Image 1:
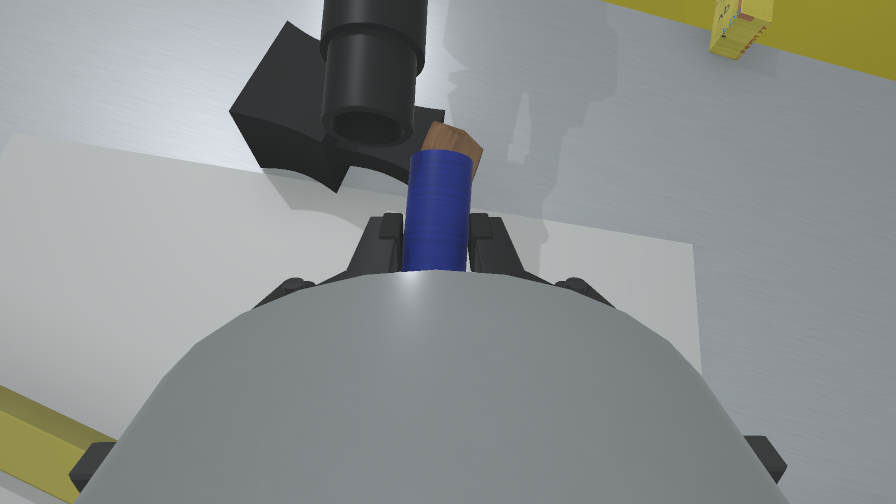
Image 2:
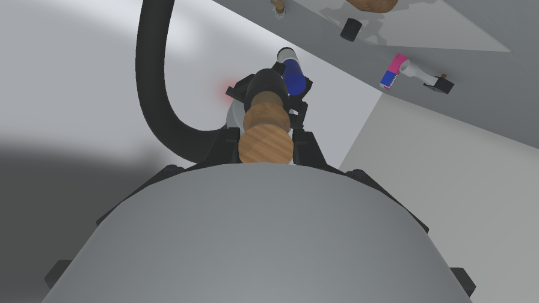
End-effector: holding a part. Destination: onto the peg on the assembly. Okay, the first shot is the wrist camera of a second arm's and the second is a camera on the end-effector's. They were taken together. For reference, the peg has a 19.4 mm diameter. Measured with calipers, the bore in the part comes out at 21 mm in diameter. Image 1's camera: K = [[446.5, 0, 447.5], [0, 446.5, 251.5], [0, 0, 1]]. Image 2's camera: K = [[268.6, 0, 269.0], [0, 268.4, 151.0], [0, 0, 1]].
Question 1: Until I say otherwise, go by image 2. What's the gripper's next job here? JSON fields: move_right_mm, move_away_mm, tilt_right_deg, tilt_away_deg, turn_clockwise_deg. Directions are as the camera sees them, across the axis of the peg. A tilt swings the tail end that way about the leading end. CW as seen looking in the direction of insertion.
{"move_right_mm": 23.0, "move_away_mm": 6.8, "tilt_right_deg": 1, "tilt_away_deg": 2, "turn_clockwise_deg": 0}
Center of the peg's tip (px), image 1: (442, 161)
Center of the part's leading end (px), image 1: (367, 129)
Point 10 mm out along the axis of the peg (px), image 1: (444, 131)
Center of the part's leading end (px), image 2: (267, 84)
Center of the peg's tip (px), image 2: (295, 84)
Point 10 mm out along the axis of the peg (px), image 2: (296, 88)
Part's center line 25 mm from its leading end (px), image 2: (267, 93)
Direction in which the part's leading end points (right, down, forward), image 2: [0.00, -0.50, 0.87]
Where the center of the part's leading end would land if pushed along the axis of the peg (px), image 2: (267, 82)
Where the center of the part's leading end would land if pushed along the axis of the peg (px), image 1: (366, 143)
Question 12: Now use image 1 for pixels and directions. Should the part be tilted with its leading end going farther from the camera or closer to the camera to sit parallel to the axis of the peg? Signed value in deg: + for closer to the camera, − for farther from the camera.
-1
